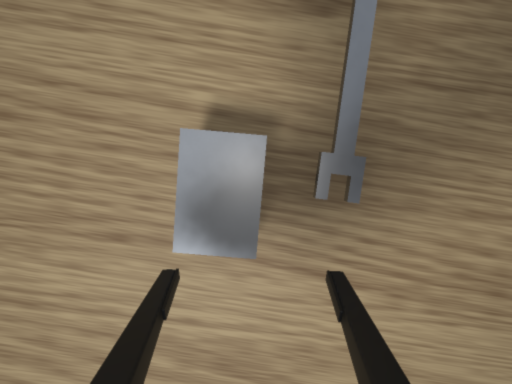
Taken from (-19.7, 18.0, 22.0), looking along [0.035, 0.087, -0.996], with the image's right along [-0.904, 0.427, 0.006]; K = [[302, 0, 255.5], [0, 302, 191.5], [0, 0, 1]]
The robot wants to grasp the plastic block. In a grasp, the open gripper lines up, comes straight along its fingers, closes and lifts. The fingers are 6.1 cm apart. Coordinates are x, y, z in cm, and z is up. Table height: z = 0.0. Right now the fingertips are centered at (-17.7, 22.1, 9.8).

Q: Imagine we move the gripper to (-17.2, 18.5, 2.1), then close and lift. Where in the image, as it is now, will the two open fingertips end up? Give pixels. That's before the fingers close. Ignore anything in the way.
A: (177, 185) and (269, 186)

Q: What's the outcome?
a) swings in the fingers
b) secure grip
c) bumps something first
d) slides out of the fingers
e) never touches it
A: b

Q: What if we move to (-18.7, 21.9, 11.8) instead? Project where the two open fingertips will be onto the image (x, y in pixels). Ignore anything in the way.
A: (188, 275) and (362, 277)

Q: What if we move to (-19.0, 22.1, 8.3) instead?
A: (212, 248) and (343, 249)

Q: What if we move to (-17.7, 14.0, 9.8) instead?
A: (86, 90) and (241, 93)

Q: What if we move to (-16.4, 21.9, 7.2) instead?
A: (167, 261) and (288, 262)
